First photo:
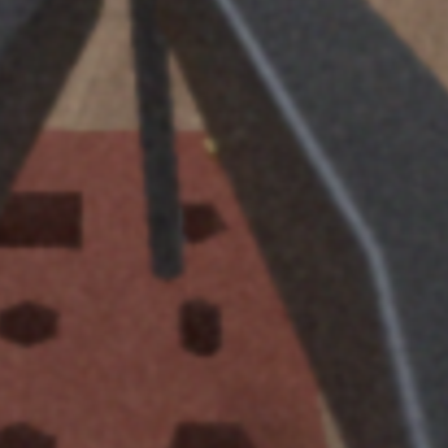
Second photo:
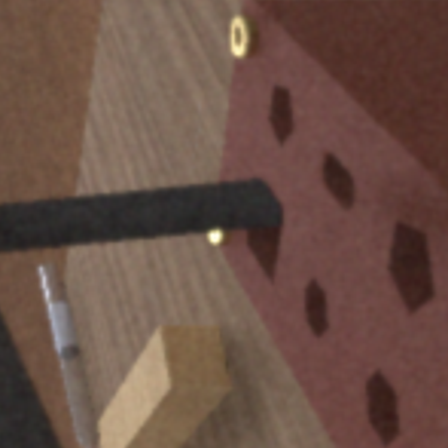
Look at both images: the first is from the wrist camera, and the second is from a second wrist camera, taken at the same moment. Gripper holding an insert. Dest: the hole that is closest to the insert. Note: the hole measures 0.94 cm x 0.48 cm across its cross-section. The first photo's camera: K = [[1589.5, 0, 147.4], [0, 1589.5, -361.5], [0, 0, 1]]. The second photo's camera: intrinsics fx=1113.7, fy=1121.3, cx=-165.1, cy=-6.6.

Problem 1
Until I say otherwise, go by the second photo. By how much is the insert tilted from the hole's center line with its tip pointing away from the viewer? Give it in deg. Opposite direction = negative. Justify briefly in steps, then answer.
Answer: Tip at (273, 201)
30 mm back along its center line: (39, 224)
If it were straight, that would be at (40, 201)
The difference has a component of 2.2 px away from the viewer
At about 1.4 px/mm, that's 2.2 / 1.4 = 1.6 mm
Its back end leans asin(1.6 / 30) = 3° that way, so its tip points toward the viewer
=> -3

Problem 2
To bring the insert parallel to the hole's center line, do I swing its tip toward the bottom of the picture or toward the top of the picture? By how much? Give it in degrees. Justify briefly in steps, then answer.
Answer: Tip at (273, 201)
30 mm back along its center line: (39, 224)
If it were straight, that would be at (40, 201)
The difference has a component of 22.7 px toward the bottom of the picture
At about 7.95 px/mm, that's 22.7 / 7.95 = 2.9 mm
Its back end leans asin(2.9 / 30) = 6° that way, so its tip points toward the top of the picture
=> 6° down

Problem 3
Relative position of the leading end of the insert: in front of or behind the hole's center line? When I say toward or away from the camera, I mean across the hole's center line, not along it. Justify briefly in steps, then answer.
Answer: The second photo: tip at (273, 201), hole at (337, 180)
The first photo: tip at (168, 260), hole at (200, 325)
Let g be the gap along the axis, d the offset away from the second photo's camera, and s the offset downward in the second photo
s ≈ 2.5 mm
In the second photo it looks 7.7 mm out along the axis: 0.91 g + 0.41 d = 7.7
In the first photo it looks -3.9 mm across the axis (right is positive): -0.58 d - 0.82 s = -3.9
Solving: g = 7.0 mm, d = 3.2 mm
=> behind
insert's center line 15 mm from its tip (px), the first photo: (158, 138)
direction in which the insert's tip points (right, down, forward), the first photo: [0.08, 0.97, 0.25]
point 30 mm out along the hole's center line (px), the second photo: (99, 181)
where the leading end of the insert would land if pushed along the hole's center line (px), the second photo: (328, 201)
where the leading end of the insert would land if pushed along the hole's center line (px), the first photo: (165, 316)
